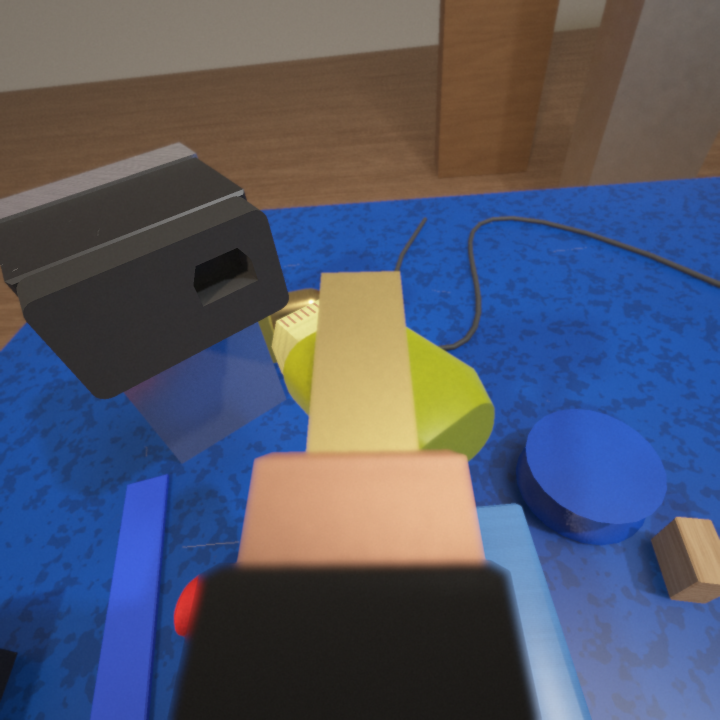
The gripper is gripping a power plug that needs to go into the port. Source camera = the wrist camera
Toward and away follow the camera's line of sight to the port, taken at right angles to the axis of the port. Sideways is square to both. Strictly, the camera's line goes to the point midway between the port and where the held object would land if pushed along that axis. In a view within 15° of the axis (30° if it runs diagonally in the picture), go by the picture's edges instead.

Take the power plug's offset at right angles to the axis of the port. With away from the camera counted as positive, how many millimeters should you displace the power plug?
6.0 mm
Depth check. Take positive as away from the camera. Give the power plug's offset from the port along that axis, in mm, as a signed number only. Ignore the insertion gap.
-6.0
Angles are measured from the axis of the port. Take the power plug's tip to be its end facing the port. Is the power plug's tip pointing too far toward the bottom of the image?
Yes
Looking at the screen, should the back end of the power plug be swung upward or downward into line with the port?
downward
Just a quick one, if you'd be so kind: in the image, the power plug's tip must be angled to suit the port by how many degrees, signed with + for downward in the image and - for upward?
-1.7°
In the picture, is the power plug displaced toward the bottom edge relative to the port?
No
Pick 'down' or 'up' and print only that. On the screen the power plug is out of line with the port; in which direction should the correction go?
down
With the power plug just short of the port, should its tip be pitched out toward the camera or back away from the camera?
Out toward the camera
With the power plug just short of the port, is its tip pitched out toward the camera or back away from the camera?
Back away from the camera
